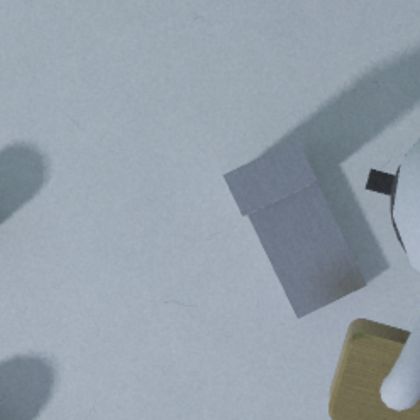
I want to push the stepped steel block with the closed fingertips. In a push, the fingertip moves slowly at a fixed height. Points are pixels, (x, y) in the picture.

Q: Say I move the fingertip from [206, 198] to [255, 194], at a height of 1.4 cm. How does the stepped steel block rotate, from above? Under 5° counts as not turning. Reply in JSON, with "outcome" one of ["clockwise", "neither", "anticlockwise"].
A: {"outcome": "clockwise"}
